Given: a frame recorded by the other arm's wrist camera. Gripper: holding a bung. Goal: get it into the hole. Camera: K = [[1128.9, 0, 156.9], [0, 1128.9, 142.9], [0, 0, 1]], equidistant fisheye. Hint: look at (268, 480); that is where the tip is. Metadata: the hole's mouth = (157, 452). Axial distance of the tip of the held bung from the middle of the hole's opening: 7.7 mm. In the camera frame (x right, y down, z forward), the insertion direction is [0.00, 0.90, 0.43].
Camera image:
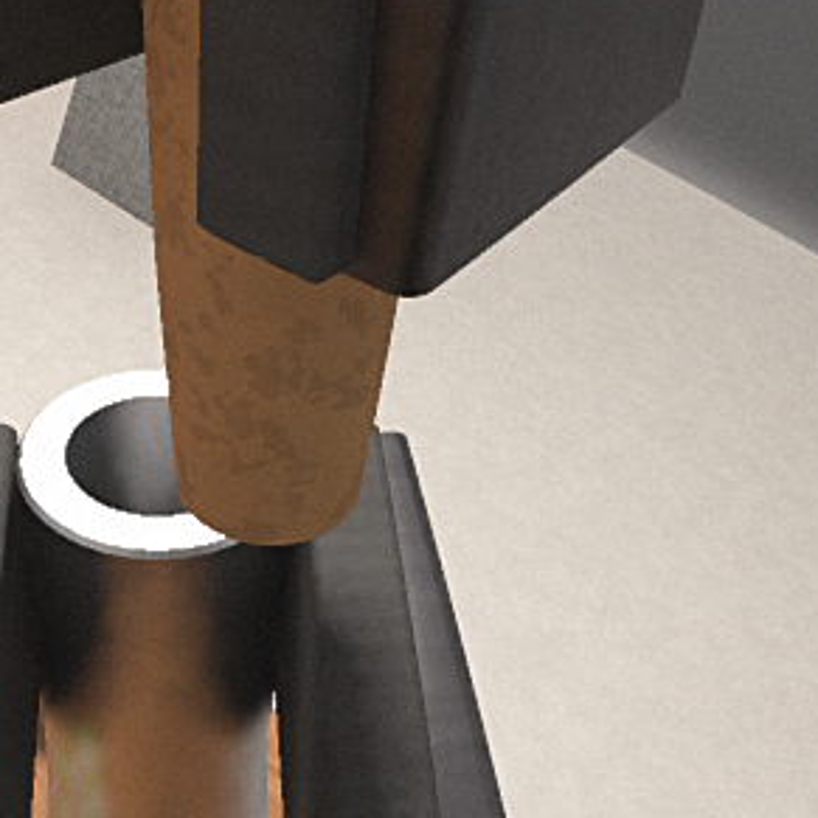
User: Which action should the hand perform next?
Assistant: Move the bung 0.0062 m left and 0.0106 m away from the camera. Then guide it straight in.
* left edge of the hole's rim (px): (64, 447)
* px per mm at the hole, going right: 16.1
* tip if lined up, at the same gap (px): (157, 353)
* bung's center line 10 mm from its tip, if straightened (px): (280, 318)
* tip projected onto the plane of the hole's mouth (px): (260, 581)
